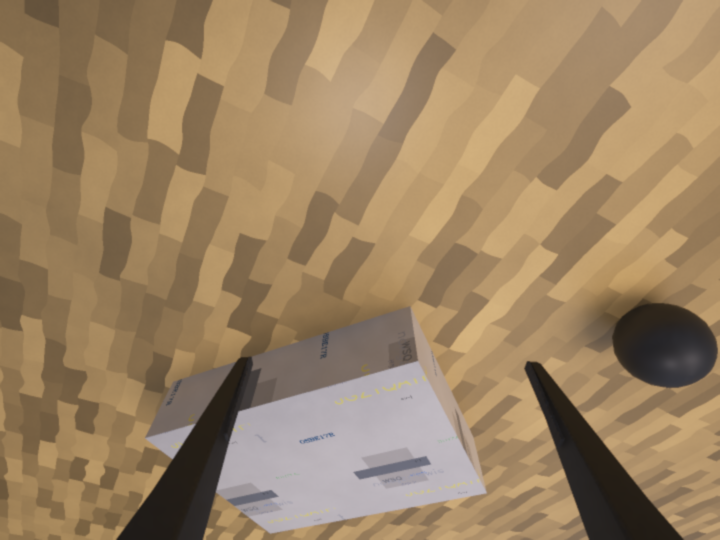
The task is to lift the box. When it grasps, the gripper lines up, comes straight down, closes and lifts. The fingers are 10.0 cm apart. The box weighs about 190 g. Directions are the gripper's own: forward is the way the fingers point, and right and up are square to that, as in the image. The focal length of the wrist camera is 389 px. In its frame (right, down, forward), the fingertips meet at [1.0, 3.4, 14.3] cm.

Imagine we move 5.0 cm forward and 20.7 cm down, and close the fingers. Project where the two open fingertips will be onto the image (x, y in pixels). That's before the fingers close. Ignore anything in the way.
[307, 493] and [436, 495]

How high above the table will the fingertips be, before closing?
0.8 cm

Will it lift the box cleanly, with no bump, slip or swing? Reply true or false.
false
